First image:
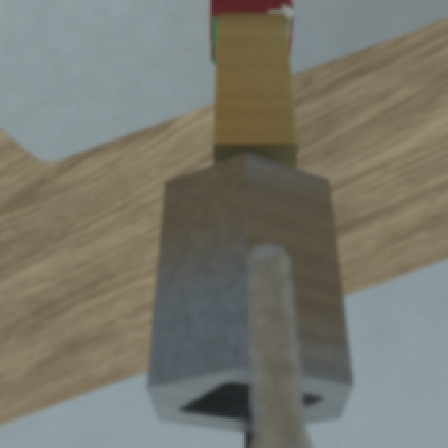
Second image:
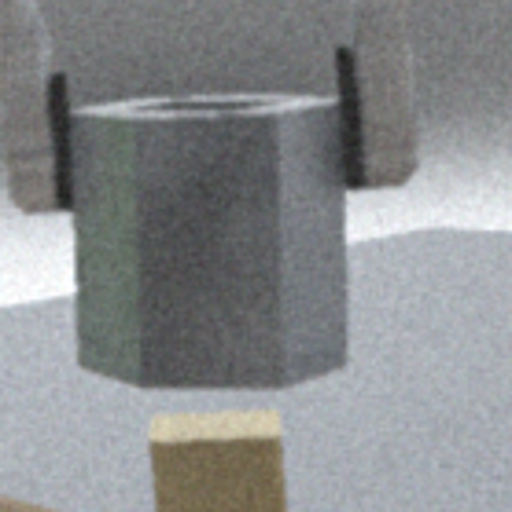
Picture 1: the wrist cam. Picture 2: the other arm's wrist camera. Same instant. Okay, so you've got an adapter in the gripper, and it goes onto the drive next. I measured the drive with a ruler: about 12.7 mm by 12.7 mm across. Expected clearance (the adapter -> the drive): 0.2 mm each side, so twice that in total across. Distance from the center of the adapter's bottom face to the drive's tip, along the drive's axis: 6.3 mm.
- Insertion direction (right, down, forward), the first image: [-0.01, -0.71, 0.71]
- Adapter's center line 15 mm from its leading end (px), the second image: (206, 223)
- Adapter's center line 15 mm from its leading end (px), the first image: (248, 303)
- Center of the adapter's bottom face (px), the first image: (247, 204)
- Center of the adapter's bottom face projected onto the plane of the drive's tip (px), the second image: (215, 427)

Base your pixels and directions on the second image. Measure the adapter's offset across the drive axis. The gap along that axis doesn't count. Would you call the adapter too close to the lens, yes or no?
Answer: Yes

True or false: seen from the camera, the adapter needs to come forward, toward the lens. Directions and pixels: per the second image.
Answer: False
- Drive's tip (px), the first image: (254, 169)
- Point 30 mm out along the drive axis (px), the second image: (190, 138)
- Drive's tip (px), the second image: (214, 425)
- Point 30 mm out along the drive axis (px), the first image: (260, 369)
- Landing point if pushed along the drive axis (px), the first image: (246, 170)

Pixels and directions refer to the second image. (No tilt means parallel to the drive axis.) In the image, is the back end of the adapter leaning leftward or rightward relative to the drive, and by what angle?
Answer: Rightward, 3°

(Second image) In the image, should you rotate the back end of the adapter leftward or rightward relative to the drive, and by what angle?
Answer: Leftward, 3°
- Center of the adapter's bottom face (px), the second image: (210, 367)
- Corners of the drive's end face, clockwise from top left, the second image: (152, 415), (279, 409), (281, 436), (148, 441)

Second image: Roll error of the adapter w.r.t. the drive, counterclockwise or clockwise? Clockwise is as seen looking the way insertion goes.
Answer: Clockwise
